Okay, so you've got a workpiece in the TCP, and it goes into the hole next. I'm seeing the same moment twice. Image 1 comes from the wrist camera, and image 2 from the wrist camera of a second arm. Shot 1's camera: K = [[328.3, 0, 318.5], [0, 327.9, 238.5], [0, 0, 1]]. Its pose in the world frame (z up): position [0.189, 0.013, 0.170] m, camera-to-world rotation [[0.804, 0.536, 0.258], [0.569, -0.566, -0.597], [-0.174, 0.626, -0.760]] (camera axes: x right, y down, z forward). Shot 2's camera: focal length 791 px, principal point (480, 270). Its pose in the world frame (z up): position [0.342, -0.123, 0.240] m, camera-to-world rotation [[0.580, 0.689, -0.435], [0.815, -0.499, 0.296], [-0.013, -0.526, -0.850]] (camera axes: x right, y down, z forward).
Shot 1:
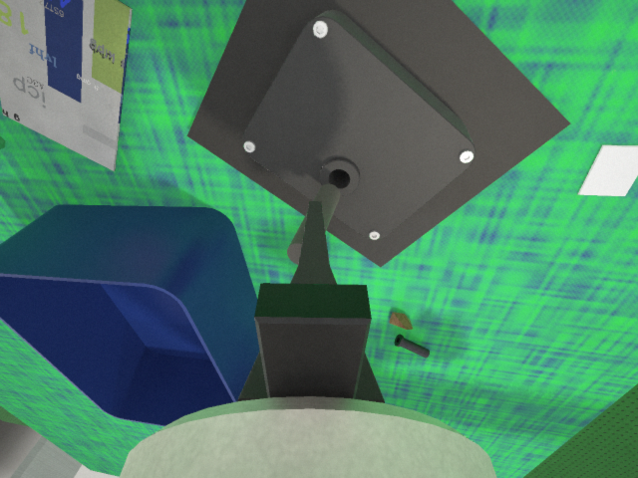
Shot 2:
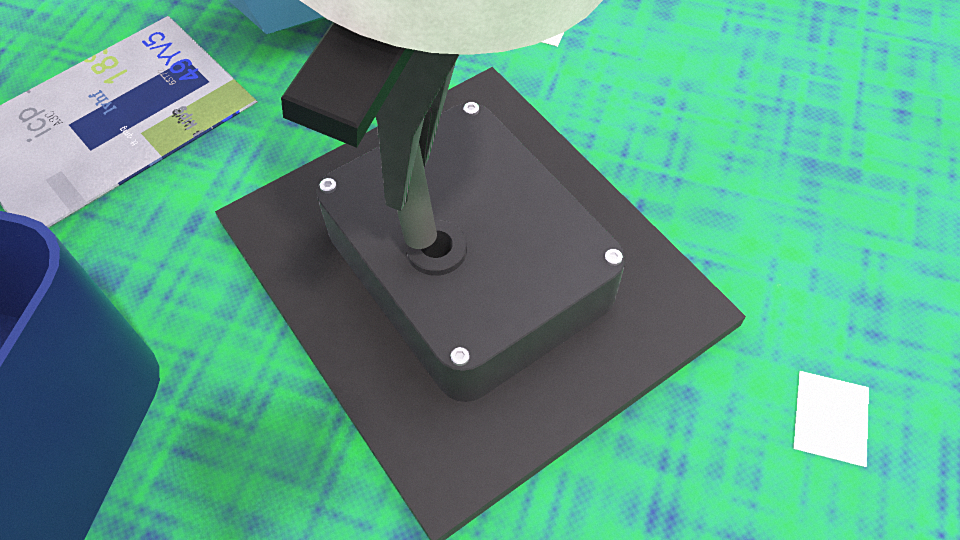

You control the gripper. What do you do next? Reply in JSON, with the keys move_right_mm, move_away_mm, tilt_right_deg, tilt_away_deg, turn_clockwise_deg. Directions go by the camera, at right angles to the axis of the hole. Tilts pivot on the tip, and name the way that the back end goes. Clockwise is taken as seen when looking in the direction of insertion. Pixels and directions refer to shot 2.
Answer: {"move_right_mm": 4.5, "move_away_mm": 1.6, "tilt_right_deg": 3, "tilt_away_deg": -4, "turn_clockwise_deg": 0}
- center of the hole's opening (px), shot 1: (339, 179)
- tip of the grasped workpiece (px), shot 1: (329, 193)
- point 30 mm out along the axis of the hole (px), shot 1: (329, 215)
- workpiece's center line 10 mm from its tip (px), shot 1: (324, 204)
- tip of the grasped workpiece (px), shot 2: (420, 235)
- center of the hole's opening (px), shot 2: (436, 244)
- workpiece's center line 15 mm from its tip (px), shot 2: (413, 203)
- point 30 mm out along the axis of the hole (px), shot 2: (429, 184)
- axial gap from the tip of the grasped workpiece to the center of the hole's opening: 8 mm
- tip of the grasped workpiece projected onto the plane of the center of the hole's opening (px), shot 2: (422, 250)
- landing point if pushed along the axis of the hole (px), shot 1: (332, 185)
